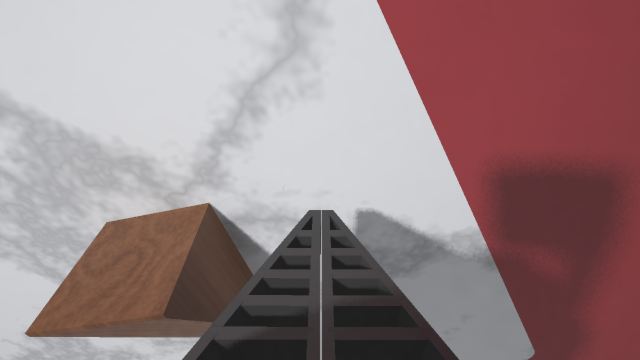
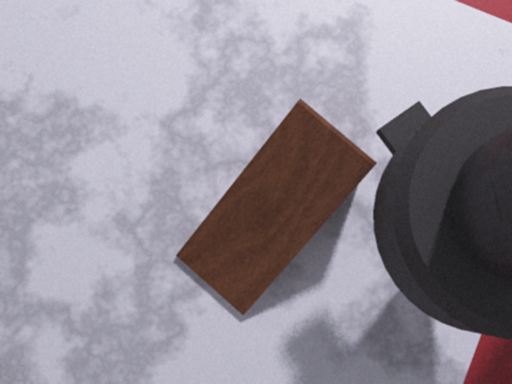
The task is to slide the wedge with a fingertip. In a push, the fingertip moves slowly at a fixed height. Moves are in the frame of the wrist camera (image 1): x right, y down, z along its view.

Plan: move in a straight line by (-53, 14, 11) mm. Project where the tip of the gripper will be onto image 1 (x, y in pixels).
(167, 265)

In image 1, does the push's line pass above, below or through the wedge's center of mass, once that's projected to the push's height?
Above it

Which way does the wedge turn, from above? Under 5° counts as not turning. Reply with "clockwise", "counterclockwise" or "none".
counterclockwise

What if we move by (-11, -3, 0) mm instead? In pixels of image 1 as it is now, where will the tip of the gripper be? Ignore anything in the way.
(283, 219)

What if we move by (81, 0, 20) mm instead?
(539, 220)

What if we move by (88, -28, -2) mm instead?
(613, 135)

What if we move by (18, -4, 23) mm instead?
(368, 208)

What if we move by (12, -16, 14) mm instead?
(356, 177)
